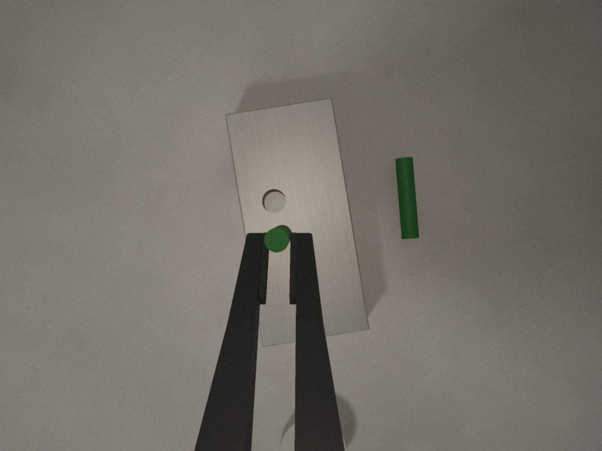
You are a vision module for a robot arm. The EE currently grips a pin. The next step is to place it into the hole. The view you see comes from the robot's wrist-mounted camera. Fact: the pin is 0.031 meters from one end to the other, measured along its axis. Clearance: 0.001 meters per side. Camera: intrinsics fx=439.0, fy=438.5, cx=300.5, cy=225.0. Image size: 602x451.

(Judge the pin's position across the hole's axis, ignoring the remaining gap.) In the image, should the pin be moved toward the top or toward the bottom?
Top
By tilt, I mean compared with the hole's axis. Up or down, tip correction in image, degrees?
Down 2°
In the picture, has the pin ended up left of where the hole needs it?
No
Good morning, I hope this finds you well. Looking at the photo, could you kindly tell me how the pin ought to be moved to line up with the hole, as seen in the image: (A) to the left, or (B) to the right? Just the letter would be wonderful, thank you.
A
